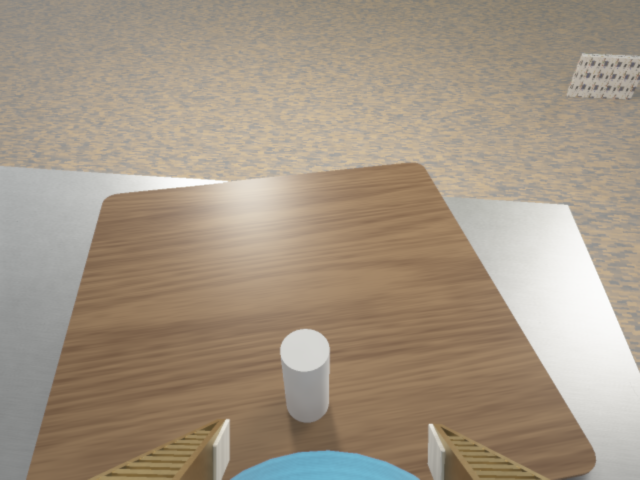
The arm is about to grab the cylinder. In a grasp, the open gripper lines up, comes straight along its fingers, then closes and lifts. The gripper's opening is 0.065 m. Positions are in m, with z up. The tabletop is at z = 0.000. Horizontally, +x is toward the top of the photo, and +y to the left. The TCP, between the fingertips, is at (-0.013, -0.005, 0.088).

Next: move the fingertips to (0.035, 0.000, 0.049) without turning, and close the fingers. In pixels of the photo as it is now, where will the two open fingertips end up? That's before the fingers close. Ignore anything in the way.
(245, 371) and (385, 374)

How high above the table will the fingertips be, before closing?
0.049 m

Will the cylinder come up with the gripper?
No

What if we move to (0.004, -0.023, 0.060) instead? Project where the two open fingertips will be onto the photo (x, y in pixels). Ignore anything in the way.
(292, 427) and (457, 430)
